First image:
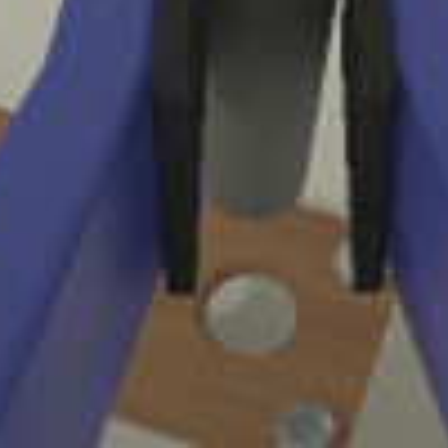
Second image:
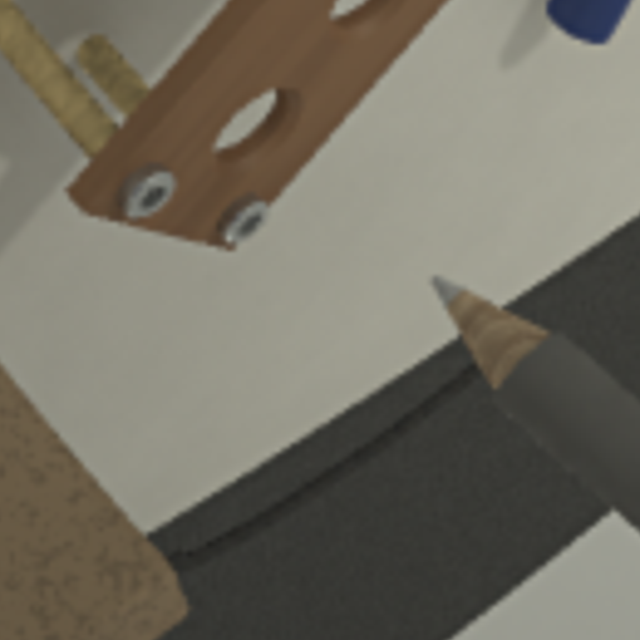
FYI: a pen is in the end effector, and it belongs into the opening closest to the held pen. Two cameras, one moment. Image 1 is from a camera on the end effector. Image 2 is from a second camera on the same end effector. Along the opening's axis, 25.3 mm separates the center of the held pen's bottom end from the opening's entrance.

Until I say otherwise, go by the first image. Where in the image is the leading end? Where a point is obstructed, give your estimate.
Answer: x=248, y=219

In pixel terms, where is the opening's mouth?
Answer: x=251, y=310

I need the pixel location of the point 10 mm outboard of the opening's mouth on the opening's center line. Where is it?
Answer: x=249, y=293

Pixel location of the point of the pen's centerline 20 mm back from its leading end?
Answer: x=255, y=153

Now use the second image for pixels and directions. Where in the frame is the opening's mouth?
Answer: x=257, y=132

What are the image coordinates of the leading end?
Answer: x=433, y=278

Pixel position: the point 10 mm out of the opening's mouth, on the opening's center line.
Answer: x=314, y=191

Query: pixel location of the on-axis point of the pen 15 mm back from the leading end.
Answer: x=532, y=370

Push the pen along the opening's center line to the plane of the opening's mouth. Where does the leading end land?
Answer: x=284, y=130

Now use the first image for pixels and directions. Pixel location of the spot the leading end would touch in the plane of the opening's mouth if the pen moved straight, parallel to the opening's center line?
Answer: x=251, y=272

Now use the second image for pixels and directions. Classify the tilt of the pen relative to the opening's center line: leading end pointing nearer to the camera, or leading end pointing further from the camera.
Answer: Nearer

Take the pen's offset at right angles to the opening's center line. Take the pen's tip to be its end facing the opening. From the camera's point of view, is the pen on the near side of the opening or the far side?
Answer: The far side.

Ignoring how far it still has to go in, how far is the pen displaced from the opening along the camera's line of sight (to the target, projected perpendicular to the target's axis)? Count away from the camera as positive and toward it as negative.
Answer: +4 mm
